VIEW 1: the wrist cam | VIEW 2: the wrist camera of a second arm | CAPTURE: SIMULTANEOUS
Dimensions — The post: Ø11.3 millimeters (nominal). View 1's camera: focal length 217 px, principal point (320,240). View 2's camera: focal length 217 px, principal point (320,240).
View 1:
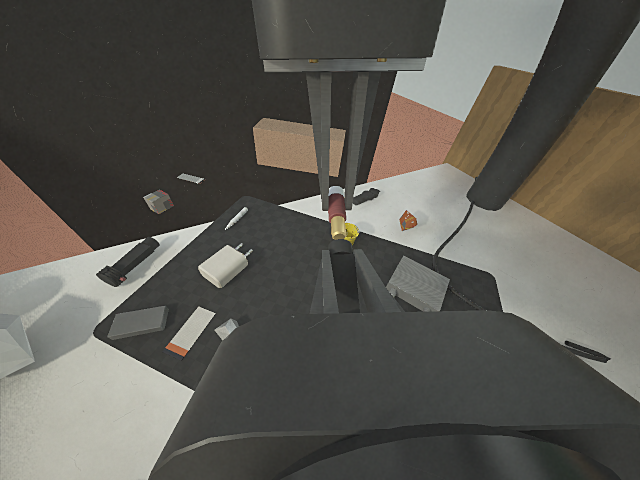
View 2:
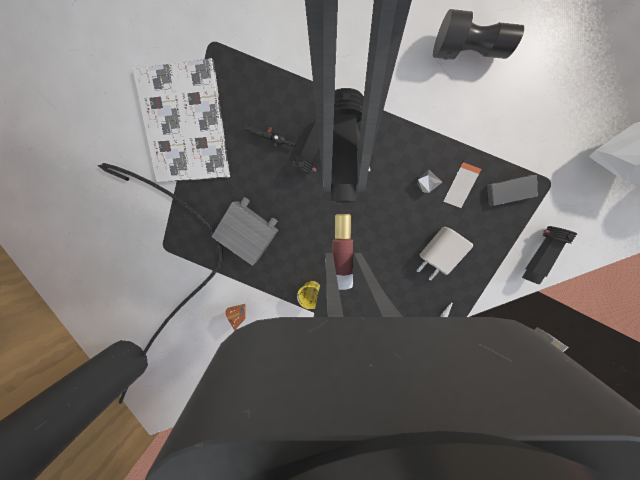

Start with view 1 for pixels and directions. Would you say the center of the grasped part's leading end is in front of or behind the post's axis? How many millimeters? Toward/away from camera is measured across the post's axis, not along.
0.0 mm
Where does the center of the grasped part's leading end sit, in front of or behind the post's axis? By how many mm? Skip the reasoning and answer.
0.0 mm
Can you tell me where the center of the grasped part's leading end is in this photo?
(340,245)
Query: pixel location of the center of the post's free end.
(339,237)
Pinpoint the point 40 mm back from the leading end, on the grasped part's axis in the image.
(344,296)
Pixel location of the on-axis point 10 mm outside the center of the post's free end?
(340,247)
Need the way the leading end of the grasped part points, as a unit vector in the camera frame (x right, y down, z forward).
[-0.02, -0.80, 0.60]
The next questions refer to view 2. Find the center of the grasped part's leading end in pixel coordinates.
(343,202)
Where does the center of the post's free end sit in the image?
(342,213)
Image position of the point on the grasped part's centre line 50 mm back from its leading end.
(343,127)
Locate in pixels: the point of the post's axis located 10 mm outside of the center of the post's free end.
(343,199)
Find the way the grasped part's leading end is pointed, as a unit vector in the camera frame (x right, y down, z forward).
[0.00, 0.99, 0.11]
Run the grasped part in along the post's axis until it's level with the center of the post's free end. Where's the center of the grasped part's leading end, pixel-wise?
(342,213)
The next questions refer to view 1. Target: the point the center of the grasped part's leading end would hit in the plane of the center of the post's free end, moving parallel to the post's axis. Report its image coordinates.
(339,237)
